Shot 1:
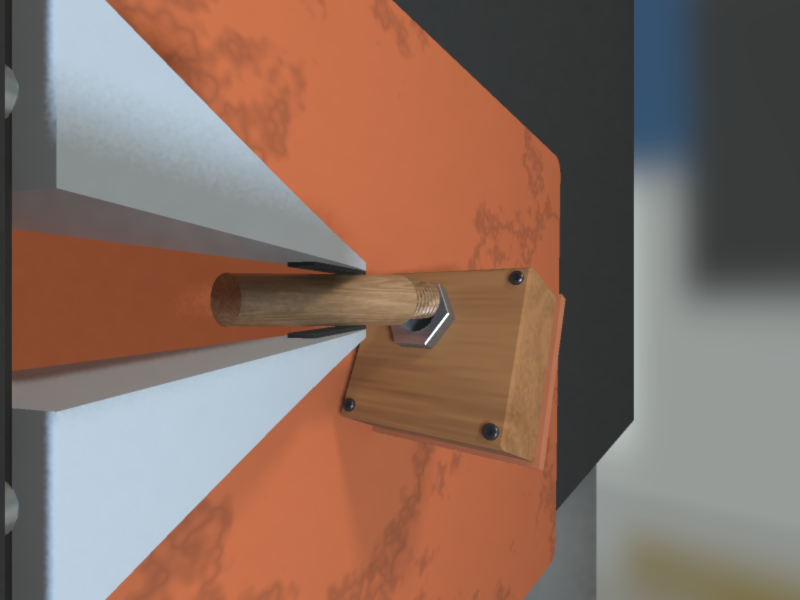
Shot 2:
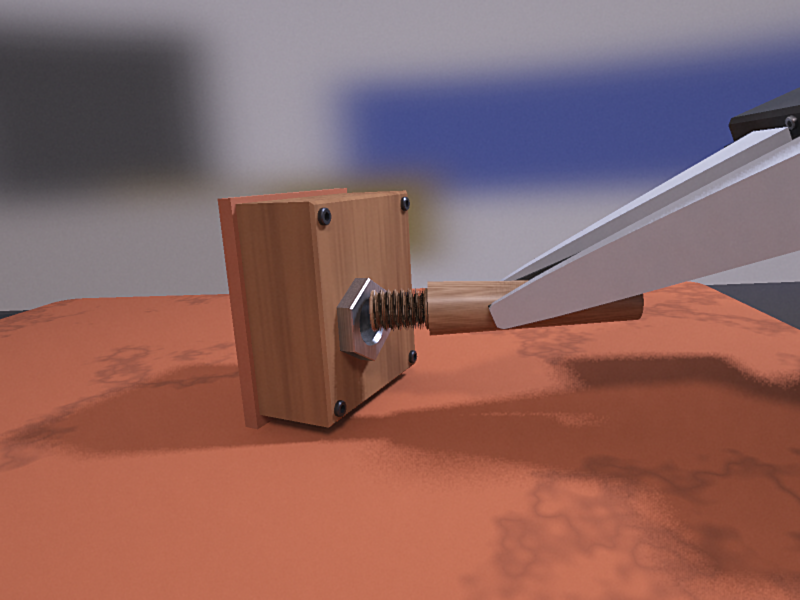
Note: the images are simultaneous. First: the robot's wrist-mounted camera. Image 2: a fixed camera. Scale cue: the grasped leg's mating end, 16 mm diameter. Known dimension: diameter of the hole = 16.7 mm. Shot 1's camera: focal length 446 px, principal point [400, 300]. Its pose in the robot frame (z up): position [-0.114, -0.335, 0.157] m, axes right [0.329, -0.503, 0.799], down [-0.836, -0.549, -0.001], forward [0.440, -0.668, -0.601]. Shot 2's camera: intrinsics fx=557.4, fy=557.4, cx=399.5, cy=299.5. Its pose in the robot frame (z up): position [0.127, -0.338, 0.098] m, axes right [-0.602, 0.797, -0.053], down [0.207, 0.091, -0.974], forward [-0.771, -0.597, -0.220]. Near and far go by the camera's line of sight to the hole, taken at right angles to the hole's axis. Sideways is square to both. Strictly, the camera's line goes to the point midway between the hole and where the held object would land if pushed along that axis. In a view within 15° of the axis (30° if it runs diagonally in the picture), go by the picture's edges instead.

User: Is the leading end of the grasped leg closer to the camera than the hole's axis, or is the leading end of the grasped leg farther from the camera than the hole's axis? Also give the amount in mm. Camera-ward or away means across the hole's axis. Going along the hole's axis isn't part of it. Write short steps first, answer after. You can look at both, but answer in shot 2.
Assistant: Shot 2: tip at [372, 310], hole at [372, 320]
Shot 1: tip at [425, 299], hole at [416, 312]
Let g be the gap along the axis, d the offset away from shot 2's camera, and s the offset downward in shot 2
s ≈ -3.6 mm
In shot 2 it looks -0.4 mm out along the axis: 0.87 g + 0.49 d = -0.4
In shot 1 it looks -6.7 mm across the axis (down is positive): 0.98 d + 0.19 s = -6.7
Solving: g = 3.0 mm, d = -6.1 mm
Answer: Closer, 6.1 mm
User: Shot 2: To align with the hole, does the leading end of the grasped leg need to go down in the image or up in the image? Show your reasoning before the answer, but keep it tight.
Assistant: Tip at [372, 310], hole at [372, 320]
Gap along the axis ≈ 3.0 mm
Pushed straight in, it lands at [365, 310]
Its miss has a component of 9.6 px up in the image
Scale that way ≈ 2.64 px/mm
Offset = 9.6 / 2.64 = 3.6 mm
Answer: Down
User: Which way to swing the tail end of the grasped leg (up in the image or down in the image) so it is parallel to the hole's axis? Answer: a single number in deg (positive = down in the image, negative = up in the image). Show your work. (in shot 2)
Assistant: Tip at [372, 310]
50 mm back along its center line: [508, 305]
If it were straight, that would be at [503, 320]
The difference has a component of 16.6 px up in the image
At about 2.88 px/mm, that's 16.6 / 2.88 = 5.8 mm
Its tail end leans asin(5.8 / 50) = 7° that way, so its tip points down in the image
Answer: 7
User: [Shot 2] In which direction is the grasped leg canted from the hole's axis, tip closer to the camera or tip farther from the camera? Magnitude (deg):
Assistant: Closer, 22°
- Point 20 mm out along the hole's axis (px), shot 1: [390, 294]
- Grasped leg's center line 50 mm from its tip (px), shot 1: [345, 299]
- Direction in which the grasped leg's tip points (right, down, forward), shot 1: [0.60, 0.00, 0.80]
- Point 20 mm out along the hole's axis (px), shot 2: [419, 324]
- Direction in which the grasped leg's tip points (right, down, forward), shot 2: [-1.00, 0.04, 0.08]
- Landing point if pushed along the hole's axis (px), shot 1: [428, 302]
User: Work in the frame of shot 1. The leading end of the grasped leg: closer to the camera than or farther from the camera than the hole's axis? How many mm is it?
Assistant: Closer, 2.2 mm
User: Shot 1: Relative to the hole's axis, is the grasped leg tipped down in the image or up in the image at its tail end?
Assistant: Down
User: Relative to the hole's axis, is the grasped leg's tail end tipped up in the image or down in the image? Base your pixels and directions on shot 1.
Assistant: Down
